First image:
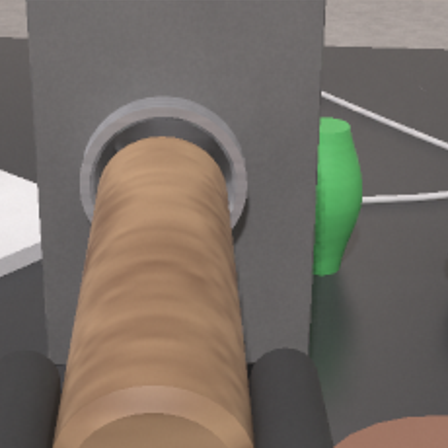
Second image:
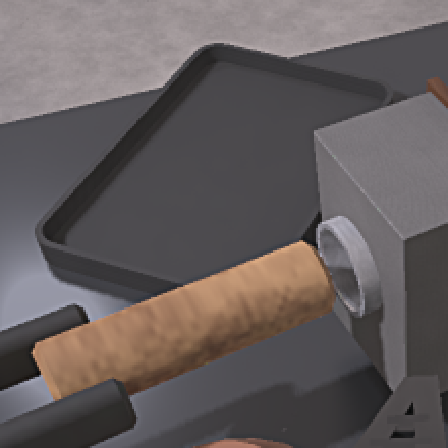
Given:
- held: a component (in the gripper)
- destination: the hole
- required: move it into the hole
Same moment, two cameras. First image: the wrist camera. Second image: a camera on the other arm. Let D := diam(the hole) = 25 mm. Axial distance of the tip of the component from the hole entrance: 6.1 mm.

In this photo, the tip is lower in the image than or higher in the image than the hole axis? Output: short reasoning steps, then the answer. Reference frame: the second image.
Tip at [320, 274], hole at [339, 270]
Gap along the axis ≈ 6.1 mm
Pushed straight in, it lands at [339, 267]
Its miss has a component of 2.9 px toward the top of the picture
Scale that way ≈ 3.4 px/mm
Offset = 2.9 / 3.4 = 0.9 mm
=> Higher

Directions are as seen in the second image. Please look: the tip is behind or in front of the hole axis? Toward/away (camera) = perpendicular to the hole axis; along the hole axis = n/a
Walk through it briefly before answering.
The second image: tip at [320, 274], hole at [339, 270]
The first image: tip at [162, 193], hole at [163, 186]
Let g be the gap along the axis, d the offset away from the second image's camera, and s the offset downward in the second image
s ≈ -0.9 mm
In the second image it looks 5.6 mm out along the axis: 0.96 g + 0.29 d = 5.6
In the first image it looks -0.1 mm across the axis (right is positive): -0.64 d + 0.76 s = -0.1
Solving: g = 6.1 mm, d = -0.9 mm
=> In front

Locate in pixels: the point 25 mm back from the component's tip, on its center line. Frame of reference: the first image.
[160, 256]

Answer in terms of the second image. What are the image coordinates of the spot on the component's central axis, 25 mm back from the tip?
[242, 306]

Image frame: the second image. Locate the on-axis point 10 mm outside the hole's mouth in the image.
[309, 282]

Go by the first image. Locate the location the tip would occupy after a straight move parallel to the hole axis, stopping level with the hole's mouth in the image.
[163, 180]
